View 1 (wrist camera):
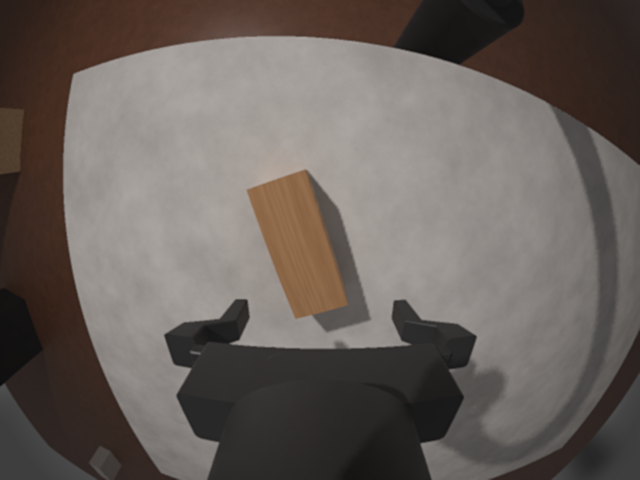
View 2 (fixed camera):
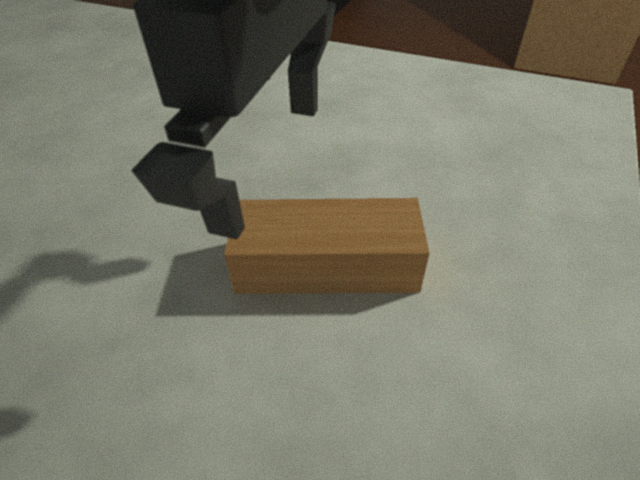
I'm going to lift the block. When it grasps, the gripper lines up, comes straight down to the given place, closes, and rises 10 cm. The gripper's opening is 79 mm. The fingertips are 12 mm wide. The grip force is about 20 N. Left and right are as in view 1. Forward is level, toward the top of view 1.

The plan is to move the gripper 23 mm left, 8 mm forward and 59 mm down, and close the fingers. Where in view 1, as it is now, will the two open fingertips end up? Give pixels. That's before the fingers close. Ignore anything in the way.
(237, 260) and (342, 261)

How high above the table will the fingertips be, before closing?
19 mm

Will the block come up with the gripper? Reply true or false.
true
